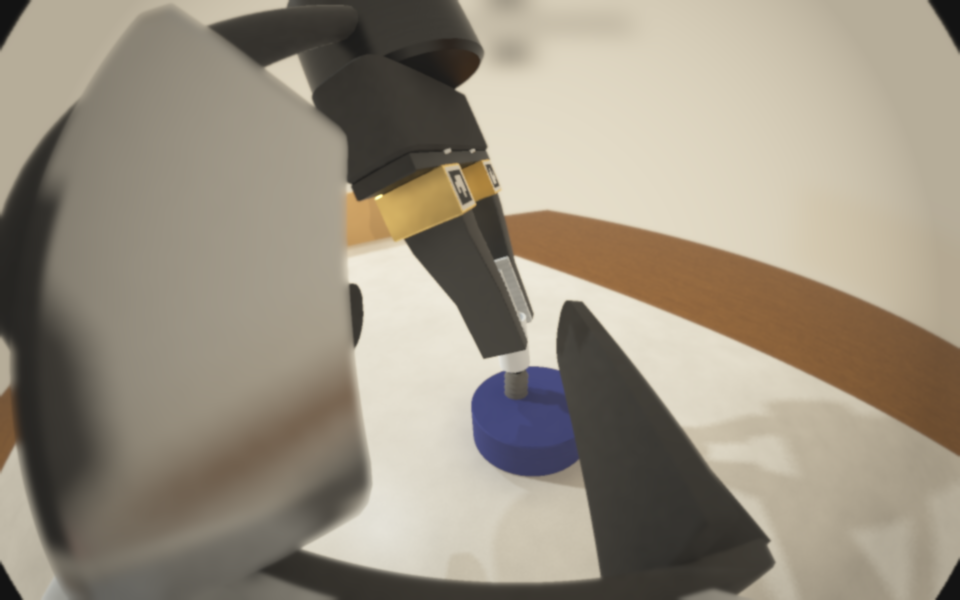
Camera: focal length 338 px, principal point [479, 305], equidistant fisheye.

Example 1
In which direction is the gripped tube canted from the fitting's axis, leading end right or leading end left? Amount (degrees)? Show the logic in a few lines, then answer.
Leading end at [515, 363]
10 mm back along its center line: [513, 346]
If it were straight, that would be at [515, 346]
The difference has a component of 2.3 px left
At about 2.09 px/mm, that's 2.3 / 2.09 = 1.1 mm
Its top leans asin(1.1 / 10) = 6° that way, so its leading end points right
=> right, 6°

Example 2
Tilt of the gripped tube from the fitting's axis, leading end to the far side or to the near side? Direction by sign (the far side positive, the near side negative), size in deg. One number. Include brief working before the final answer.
If it were straight, the gripped tube would be seen about 55° from end-on
It's seen about 56° from end-on
Its top leans 56 - 55 = 1° to the far side, so its leading end points to the near side
=> -1

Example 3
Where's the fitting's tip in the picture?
[516, 370]

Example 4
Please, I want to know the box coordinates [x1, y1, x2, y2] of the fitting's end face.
[507, 365, 526, 376]

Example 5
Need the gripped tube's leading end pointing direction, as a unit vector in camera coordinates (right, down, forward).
[0.16, 0.90, 0.40]

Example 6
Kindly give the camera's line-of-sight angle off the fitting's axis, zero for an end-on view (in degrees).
54°

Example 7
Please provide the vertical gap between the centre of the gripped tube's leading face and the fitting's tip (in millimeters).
6.4 mm

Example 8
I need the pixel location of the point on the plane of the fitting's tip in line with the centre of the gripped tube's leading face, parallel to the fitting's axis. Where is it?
[515, 374]

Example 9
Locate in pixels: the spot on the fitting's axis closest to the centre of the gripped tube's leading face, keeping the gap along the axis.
[516, 360]
